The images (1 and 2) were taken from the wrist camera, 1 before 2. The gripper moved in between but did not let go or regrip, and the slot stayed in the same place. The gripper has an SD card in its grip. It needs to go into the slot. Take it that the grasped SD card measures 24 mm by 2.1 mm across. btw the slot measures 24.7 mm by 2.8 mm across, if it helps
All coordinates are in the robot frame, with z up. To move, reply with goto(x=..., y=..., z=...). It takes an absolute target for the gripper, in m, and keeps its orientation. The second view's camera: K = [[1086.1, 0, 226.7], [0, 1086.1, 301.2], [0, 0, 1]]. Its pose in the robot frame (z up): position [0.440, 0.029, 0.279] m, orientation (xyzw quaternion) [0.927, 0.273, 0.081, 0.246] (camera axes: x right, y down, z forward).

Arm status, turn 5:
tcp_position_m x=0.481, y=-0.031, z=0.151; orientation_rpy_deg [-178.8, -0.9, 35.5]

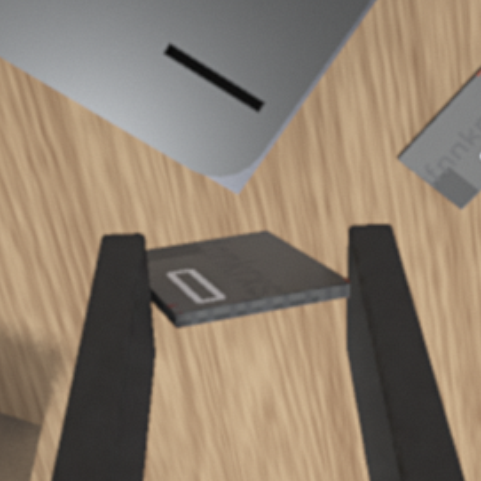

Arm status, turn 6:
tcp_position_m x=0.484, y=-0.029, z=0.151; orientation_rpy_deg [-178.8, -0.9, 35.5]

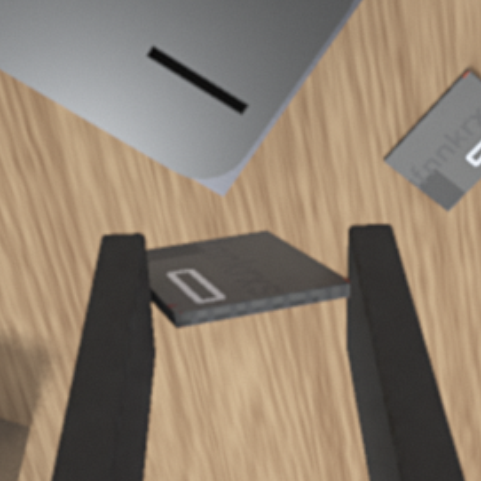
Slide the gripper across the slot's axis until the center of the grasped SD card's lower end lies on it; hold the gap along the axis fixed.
goto(x=0.484, y=-0.029, z=0.151)
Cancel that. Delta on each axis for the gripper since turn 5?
x=0.003, y=0.002, z=0.000
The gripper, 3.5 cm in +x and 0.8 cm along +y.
goto(x=0.519, y=-0.021, z=0.151)
